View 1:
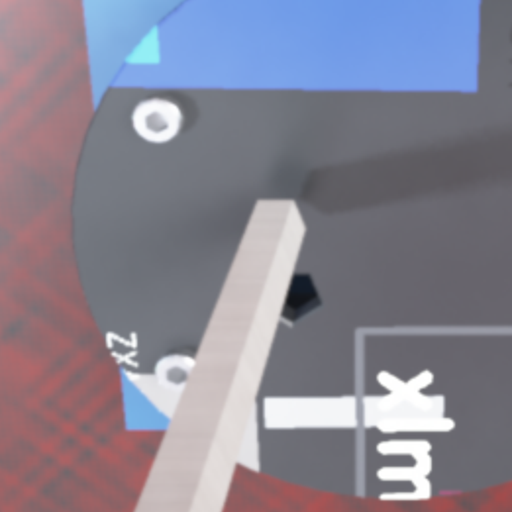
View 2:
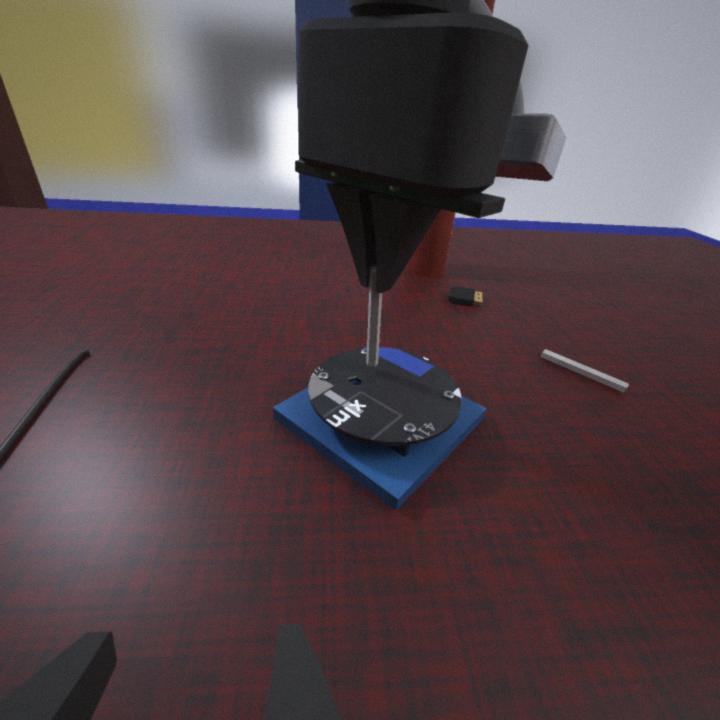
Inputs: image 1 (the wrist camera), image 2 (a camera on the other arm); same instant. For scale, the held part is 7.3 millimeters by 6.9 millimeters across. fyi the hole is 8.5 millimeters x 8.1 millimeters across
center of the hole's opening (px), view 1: [290, 297]
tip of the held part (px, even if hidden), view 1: [277, 218]
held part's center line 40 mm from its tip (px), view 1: [183, 487]
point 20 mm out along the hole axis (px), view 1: [261, 407]
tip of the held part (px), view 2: [372, 364]
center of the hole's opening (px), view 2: [355, 380]
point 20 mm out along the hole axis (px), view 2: [357, 352]
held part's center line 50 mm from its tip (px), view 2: [375, 289]
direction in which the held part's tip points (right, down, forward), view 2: [-0.02, 0.83, 0.56]
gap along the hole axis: 4.4 mm
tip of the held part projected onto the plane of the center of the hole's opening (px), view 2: [371, 370]
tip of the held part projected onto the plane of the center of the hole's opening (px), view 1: [283, 199]
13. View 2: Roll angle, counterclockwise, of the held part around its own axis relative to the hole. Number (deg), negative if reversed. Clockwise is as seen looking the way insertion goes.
0
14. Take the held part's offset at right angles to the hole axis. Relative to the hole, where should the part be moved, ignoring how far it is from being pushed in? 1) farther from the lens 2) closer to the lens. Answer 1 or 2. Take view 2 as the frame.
2
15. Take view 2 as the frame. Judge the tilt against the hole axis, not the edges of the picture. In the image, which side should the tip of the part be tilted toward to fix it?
Left
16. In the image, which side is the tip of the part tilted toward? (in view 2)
Right
